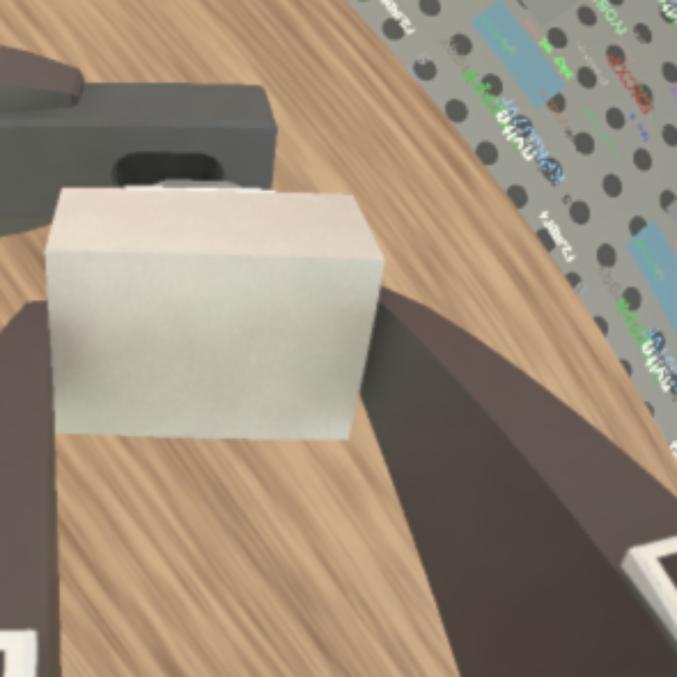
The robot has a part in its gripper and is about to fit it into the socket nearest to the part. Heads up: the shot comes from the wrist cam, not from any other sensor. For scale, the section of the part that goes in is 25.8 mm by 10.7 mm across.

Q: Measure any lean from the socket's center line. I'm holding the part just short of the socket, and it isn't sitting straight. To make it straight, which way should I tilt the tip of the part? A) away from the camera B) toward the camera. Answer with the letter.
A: B

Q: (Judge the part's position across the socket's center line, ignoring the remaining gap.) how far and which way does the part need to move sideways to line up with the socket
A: 7.1 mm left

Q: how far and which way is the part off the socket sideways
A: 7.1 mm right

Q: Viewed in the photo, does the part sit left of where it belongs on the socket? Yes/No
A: No

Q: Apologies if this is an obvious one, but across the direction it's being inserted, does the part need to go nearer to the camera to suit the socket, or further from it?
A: nearer
